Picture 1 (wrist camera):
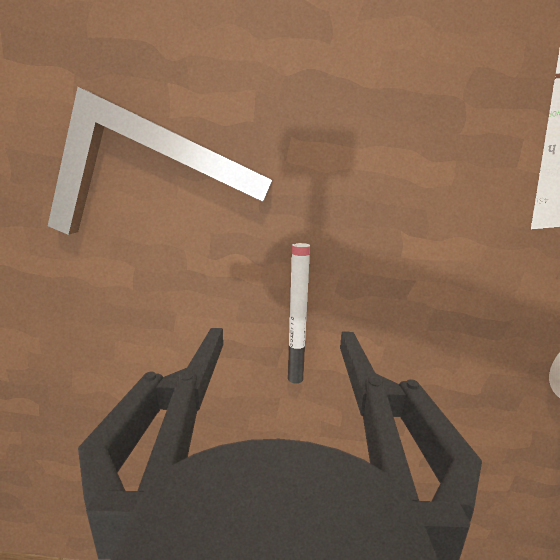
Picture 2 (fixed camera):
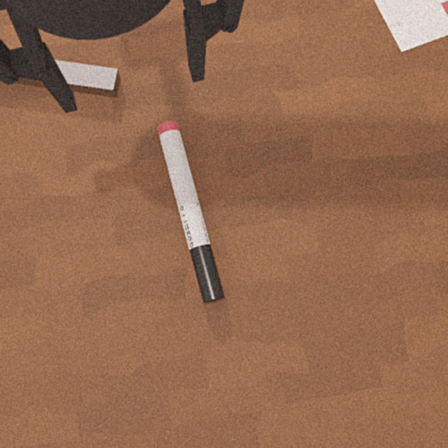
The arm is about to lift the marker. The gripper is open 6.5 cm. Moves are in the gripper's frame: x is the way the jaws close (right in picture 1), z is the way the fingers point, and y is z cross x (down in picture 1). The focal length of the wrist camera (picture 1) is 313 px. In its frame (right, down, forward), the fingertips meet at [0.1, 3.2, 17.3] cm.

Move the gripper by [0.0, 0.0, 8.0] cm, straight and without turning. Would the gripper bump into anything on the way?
No

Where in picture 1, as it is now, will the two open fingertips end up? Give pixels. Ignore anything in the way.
[242, 287] and [324, 289]

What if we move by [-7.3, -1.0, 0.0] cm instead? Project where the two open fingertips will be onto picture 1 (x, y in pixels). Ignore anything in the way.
[89, 317] and [208, 320]

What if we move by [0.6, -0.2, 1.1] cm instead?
[236, 323] and [347, 326]

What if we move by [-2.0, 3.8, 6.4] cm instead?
[214, 339] and [297, 341]

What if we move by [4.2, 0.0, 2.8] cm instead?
[296, 317] and [399, 320]
